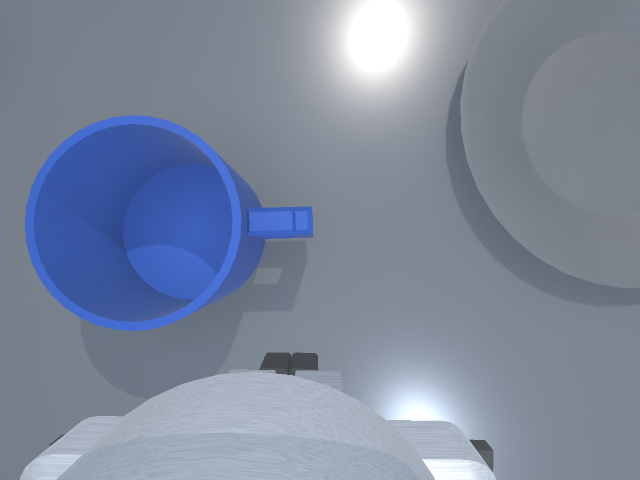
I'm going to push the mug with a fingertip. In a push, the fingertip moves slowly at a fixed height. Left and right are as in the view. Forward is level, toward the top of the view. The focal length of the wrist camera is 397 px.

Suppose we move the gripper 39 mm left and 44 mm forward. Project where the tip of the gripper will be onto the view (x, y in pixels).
(199, 267)

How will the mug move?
It slides along with almost no turn.
